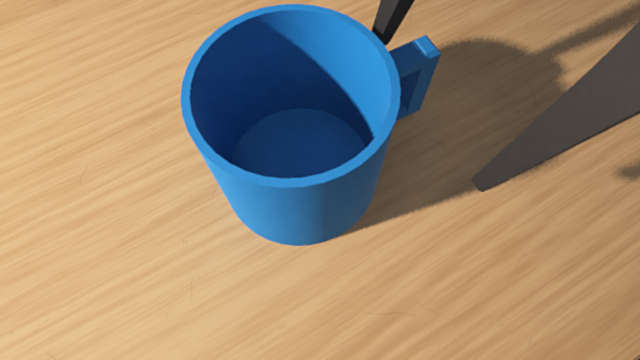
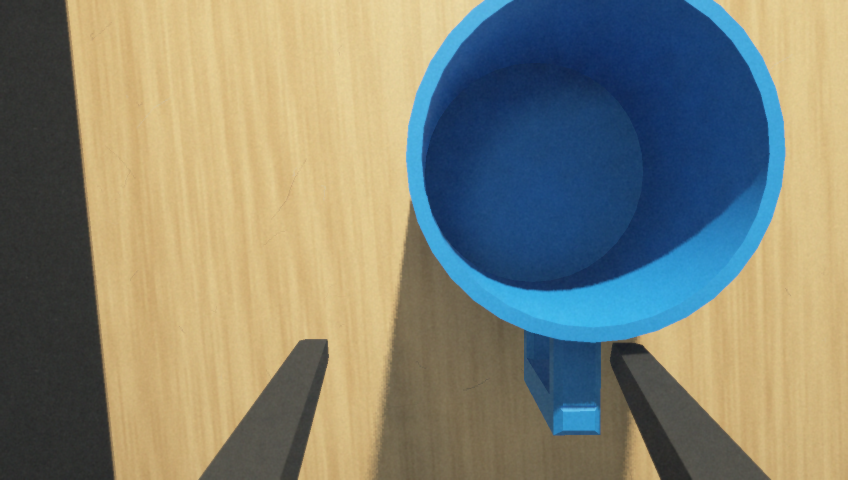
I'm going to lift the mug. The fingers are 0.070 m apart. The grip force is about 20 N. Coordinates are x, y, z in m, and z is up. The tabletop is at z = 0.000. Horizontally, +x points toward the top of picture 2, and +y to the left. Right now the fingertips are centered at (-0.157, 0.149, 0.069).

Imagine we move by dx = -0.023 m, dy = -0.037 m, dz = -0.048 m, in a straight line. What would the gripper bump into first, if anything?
Nothing

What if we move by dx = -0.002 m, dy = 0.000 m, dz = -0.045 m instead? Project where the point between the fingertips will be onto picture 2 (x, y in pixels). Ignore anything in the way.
(459, 321)

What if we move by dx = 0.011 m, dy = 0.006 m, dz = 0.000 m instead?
(444, 304)
